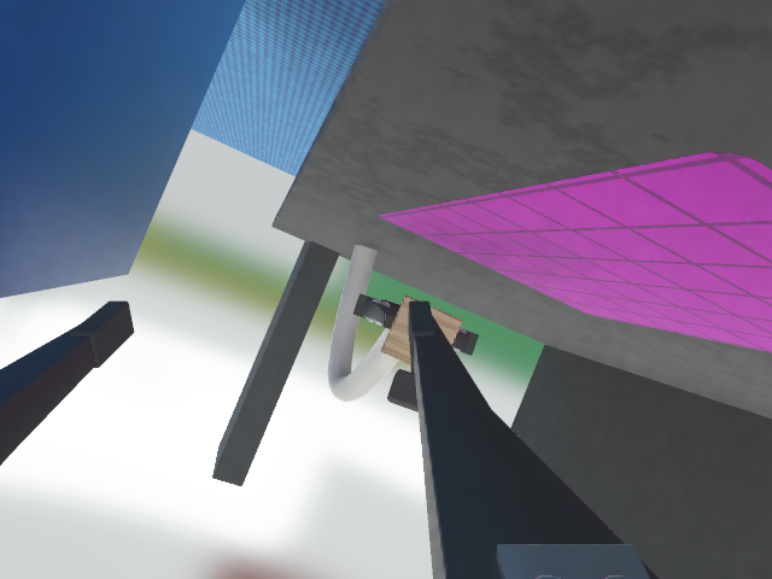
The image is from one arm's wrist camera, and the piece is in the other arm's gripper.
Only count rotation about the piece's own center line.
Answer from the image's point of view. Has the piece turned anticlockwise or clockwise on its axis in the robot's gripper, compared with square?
Clockwise
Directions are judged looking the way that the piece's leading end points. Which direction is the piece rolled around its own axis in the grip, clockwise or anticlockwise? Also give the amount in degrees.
5 deg anticlockwise
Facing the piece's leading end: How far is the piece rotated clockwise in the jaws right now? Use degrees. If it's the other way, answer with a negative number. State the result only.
5
